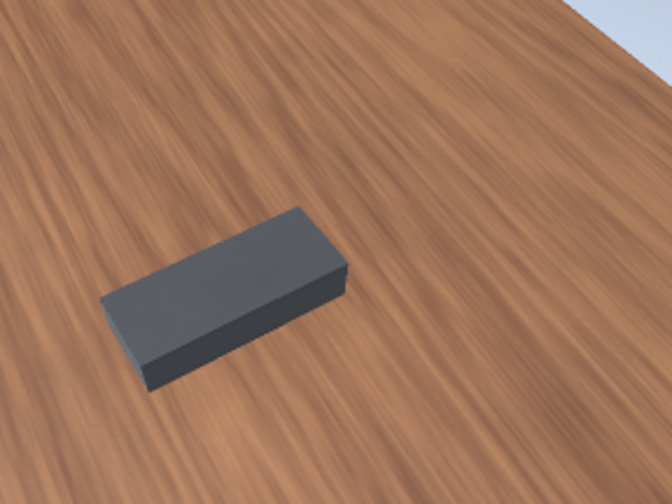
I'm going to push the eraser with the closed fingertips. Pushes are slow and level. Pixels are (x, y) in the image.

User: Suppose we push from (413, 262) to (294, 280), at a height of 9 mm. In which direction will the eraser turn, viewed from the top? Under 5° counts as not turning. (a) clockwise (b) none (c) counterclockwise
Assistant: b
